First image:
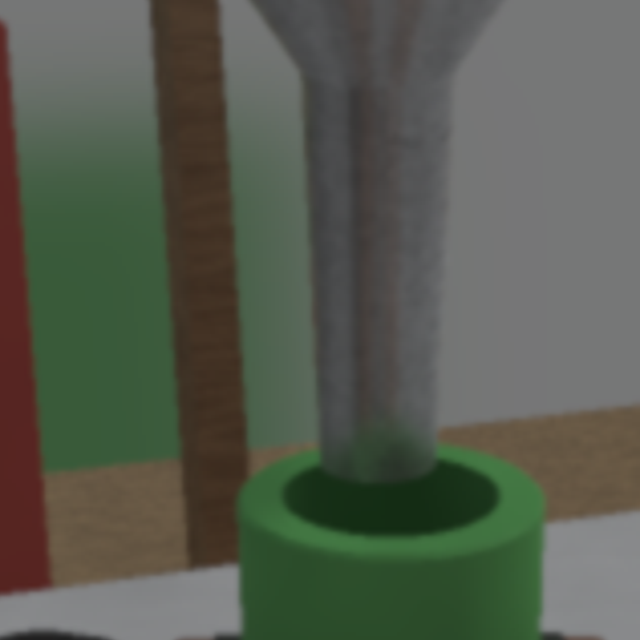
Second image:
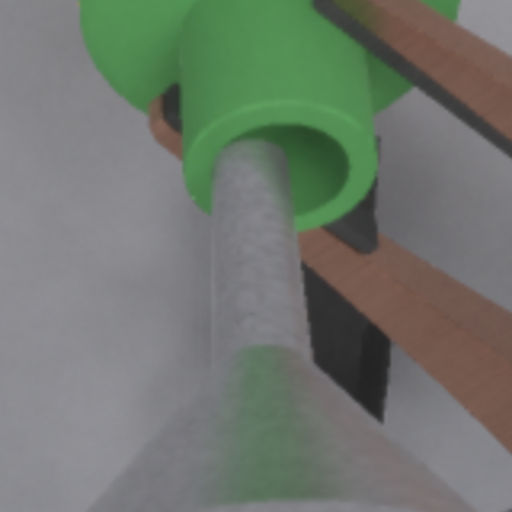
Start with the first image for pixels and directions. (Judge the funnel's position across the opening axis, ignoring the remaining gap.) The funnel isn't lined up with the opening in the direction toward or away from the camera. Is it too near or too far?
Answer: Too far
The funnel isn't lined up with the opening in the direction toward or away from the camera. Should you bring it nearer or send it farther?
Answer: Nearer
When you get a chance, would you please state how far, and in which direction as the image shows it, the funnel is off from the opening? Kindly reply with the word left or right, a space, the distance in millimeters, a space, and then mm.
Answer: left 1.0 mm
